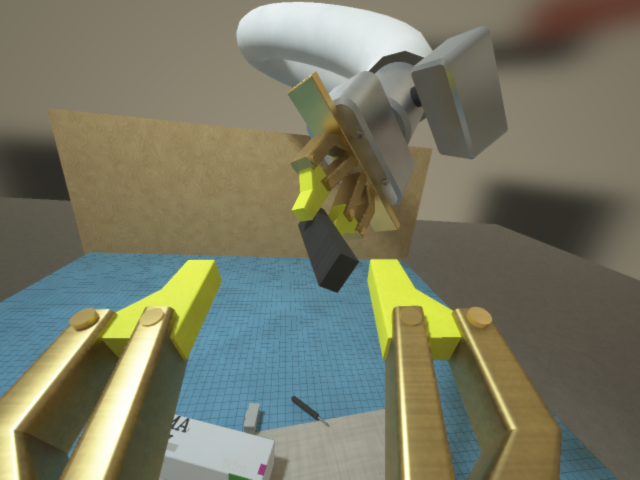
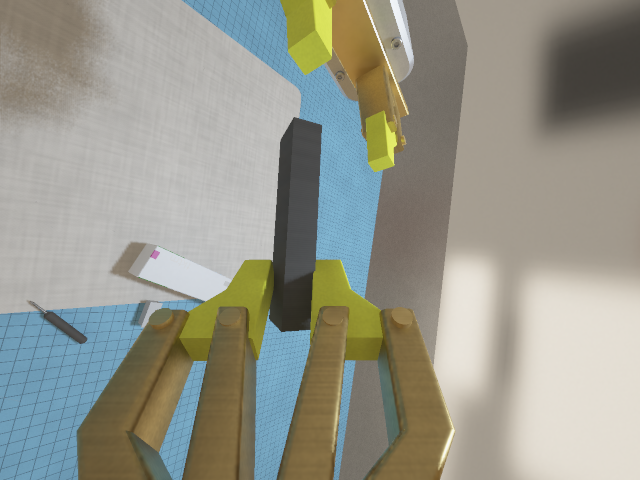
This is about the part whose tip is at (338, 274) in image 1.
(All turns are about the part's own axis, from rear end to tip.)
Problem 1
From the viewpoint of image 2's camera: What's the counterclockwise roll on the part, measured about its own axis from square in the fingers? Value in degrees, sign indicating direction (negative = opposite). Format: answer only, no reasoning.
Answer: -24
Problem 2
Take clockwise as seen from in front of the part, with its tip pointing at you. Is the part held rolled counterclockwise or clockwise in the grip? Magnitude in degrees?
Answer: counterclockwise, 24°
